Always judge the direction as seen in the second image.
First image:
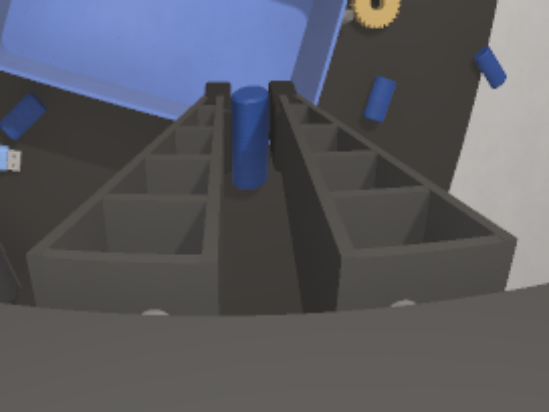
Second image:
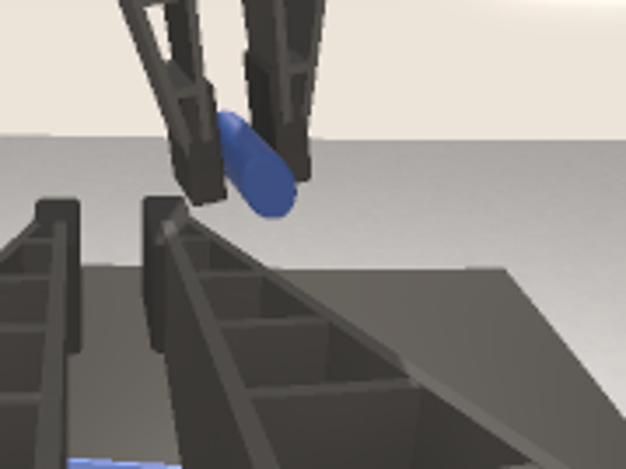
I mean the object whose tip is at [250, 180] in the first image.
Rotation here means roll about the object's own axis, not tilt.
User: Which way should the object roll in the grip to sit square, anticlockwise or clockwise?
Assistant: clockwise
